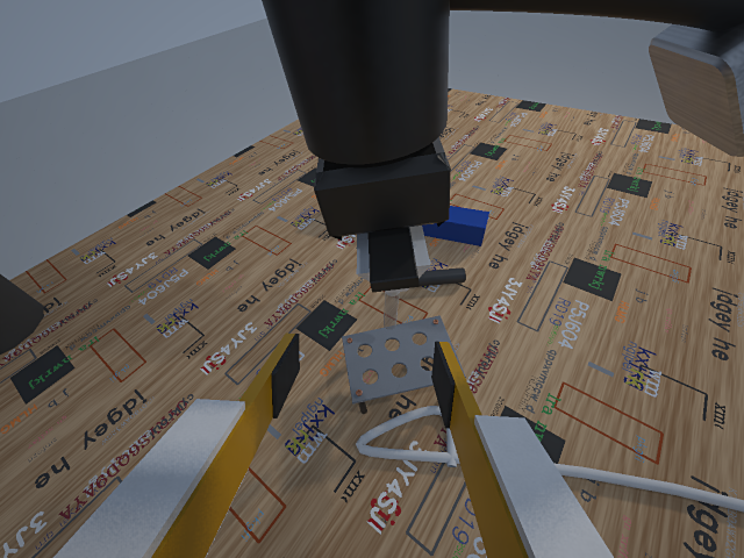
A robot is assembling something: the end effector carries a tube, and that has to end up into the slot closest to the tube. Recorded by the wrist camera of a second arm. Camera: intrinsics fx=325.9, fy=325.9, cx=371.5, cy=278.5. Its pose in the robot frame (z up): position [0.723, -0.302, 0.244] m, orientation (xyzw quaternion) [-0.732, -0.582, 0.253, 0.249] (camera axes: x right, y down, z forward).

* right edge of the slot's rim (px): (399, 343)
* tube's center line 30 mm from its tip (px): (391, 297)
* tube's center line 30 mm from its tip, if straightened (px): (387, 297)

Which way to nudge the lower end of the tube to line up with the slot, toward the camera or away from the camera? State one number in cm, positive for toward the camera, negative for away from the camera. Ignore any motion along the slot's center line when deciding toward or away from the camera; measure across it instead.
+0.02
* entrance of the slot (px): (392, 344)
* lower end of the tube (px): (389, 324)

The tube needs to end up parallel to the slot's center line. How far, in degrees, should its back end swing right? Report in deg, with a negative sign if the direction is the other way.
-5

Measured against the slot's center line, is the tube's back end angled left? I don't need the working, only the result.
no

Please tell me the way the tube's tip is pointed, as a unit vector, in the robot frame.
[-0.02, -0.08, -1.00]
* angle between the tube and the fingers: 9°
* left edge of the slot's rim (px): (384, 344)

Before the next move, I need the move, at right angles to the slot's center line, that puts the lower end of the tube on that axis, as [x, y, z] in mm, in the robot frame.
[0.4, 0.8, 0.0]
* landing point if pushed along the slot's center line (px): (391, 343)
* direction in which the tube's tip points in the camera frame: [0.00, 0.66, 0.75]
